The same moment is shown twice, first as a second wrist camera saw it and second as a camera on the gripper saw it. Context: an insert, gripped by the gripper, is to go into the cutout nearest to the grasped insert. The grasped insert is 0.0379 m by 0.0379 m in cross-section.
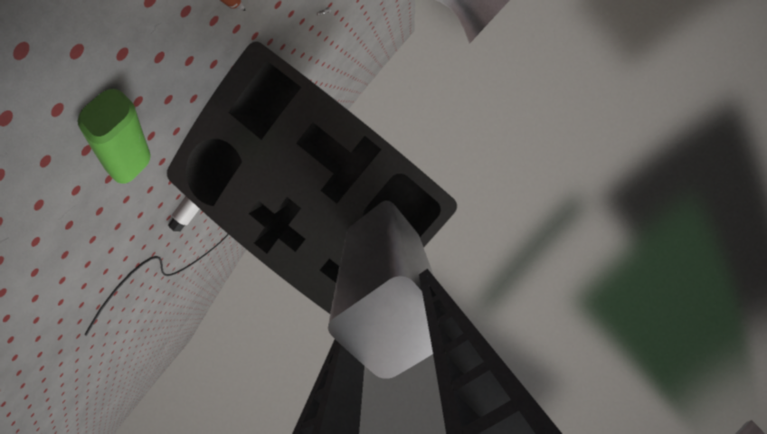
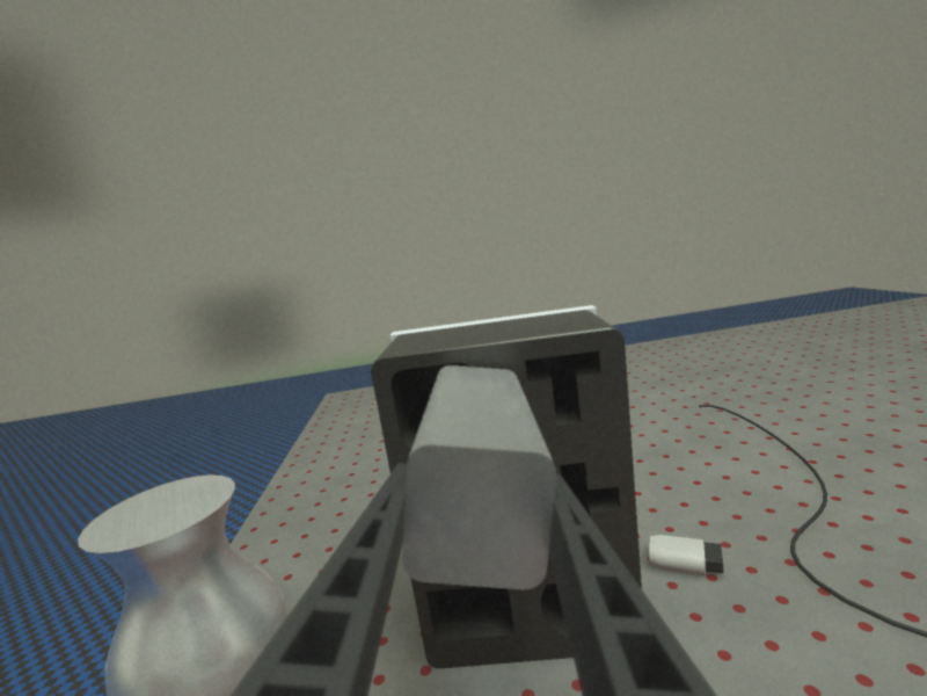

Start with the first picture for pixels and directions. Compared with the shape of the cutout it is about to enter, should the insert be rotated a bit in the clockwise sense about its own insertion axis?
No
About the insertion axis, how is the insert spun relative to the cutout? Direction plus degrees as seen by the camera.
CW 12°
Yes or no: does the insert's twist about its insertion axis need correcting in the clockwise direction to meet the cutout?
No
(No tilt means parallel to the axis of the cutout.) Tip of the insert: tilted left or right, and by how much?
Left by 2°
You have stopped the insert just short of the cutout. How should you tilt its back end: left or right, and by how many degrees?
Left, 2°
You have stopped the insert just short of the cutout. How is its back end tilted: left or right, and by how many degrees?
Right, 2°
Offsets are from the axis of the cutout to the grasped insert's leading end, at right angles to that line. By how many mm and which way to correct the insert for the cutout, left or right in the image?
13 mm right
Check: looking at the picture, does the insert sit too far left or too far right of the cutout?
Too far left
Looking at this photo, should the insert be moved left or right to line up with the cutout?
It should be moved right.
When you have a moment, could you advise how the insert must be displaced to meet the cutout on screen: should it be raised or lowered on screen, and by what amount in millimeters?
Raised, 15 mm
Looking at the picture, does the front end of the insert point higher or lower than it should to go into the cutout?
higher
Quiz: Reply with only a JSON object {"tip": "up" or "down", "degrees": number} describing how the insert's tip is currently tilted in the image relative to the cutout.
{"tip": "up", "degrees": 4}
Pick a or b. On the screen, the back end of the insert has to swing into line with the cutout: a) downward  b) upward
b
